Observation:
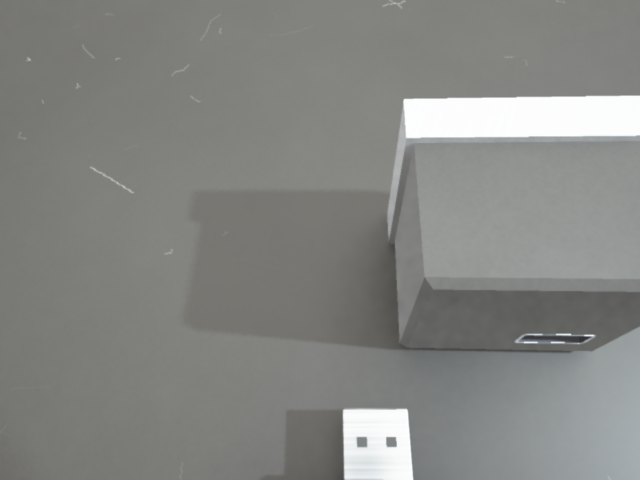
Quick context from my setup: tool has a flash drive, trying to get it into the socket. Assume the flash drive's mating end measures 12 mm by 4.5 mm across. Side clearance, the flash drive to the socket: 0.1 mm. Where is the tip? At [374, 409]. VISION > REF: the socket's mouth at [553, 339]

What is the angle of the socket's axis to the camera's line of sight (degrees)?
75 degrees

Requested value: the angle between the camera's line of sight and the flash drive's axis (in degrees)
83 degrees

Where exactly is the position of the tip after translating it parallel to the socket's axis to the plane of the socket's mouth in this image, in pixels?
[373, 341]

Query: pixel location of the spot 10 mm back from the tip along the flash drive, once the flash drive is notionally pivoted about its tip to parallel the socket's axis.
[375, 468]

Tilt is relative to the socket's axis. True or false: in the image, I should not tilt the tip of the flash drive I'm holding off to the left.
True

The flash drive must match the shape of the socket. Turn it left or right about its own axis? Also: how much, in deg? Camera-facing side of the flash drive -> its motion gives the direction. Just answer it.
0 degrees

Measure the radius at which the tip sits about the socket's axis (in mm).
34 mm
